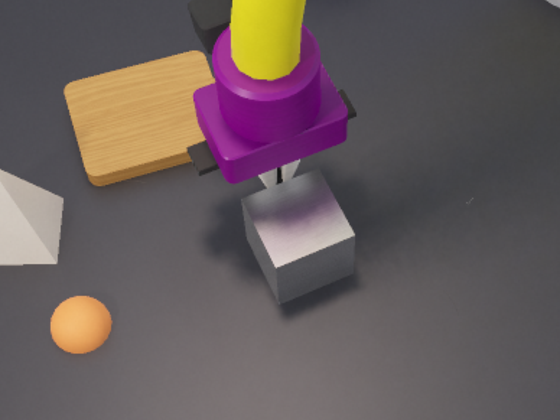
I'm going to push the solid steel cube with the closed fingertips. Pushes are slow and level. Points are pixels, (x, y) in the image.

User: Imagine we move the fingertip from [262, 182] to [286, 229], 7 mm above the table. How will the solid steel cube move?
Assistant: It slides along with almost no turn.

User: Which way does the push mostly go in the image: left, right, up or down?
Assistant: down
